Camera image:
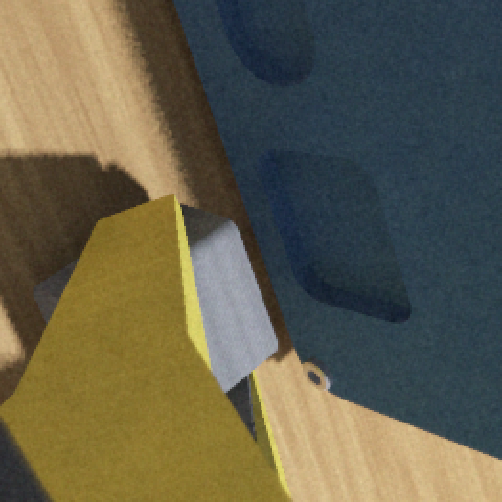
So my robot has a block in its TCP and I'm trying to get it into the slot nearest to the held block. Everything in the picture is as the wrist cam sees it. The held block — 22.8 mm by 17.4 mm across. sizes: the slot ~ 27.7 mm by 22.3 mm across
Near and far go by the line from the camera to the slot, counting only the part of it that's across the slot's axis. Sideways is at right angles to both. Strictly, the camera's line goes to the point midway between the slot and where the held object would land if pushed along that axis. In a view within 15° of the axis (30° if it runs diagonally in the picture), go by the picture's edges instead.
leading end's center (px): [222, 272]
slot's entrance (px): [331, 235]
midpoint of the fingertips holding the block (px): [178, 289]
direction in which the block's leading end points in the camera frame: [0.76, -0.43, 0.49]
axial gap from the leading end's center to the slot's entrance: 1.36 cm
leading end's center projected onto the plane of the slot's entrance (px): [280, 224]

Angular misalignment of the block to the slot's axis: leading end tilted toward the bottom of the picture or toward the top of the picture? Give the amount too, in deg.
3° down

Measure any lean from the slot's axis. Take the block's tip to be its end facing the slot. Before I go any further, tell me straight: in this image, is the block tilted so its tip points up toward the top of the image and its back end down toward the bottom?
No

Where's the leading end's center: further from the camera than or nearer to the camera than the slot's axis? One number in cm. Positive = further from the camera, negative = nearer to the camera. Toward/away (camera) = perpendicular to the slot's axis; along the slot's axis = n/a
0.83

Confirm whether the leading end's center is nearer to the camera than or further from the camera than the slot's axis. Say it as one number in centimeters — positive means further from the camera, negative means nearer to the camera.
0.83

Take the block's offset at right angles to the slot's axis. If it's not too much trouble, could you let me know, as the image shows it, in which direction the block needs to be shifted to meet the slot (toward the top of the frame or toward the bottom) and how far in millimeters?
Toward the bottom of the frame, 6.2 mm

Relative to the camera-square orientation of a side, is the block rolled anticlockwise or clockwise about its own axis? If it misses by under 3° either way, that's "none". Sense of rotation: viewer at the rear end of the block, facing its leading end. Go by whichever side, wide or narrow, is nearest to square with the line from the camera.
clockwise

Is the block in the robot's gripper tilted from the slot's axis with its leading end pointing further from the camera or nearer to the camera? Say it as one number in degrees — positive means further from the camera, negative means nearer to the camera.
-4

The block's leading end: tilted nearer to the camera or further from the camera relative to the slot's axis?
nearer
